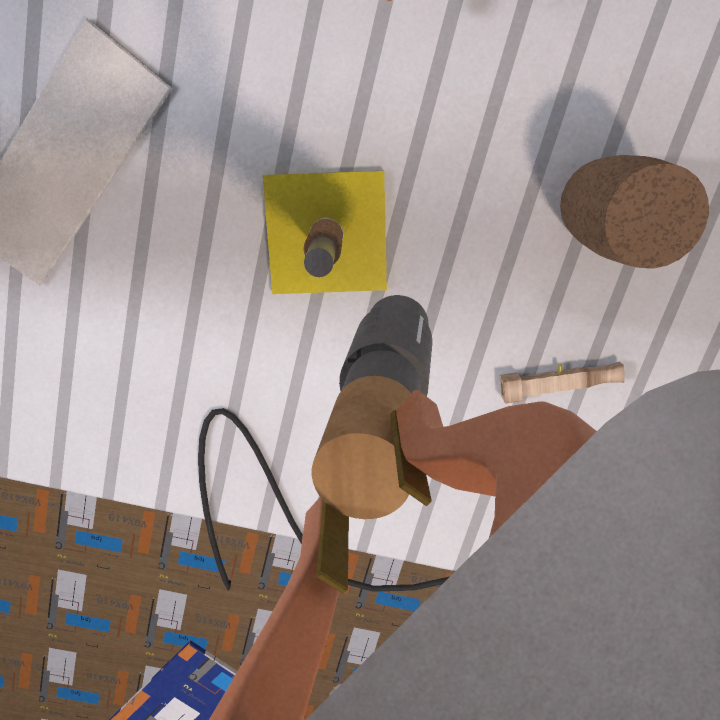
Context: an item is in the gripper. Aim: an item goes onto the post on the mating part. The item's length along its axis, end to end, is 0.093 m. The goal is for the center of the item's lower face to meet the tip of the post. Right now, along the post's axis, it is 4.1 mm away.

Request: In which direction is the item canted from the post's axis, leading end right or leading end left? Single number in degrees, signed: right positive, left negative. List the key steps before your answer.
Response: Leading end at (397, 324)
50 mm back along its center line: (382, 388)
If it were straight, that would be at (409, 376)
The difference has a component of 26.4 px left
At about 3.7 px/mm, that's 26.4 / 3.7 = 7.1 mm
Its rear end leans asin(7.1 / 50) = 8° that way, so its leading end points right
Answer: 8
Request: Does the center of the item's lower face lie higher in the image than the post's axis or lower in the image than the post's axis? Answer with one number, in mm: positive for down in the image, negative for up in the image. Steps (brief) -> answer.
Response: Leading end at (397, 324), post at (318, 262)
Gap along the axis ≈ 4.1 mm
Pushed straight on, it lands at (397, 320)
Its miss has a component of 58.0 px down in the image
Scale that way ≈ 2.86 px/mm
Offset = 58.0 / 2.86 = 20.3 mm
Answer: 20.3
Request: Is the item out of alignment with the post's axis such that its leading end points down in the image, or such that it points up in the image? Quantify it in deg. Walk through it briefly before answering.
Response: Leading end at (397, 324)
50 mm back along its center line: (382, 388)
If it were straight, that would be at (409, 376)
The difference has a component of 12.1 px down in the image
At about 3.45 px/mm, that's 12.1 / 3.45 = 3.5 mm
Its rear end leans asin(3.5 / 50) = 4° that way, so its leading end points up in the image
Answer: up, 4 degrees
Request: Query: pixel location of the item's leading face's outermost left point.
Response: (367, 322)
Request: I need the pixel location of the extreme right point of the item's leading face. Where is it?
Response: (428, 325)
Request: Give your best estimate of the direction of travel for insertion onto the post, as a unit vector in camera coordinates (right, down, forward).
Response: [-0.01, -0.34, 0.94]
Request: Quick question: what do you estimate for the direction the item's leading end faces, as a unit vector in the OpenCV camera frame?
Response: [0.14, -0.40, 0.91]
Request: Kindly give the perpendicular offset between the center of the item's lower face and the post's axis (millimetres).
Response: 33.7 mm
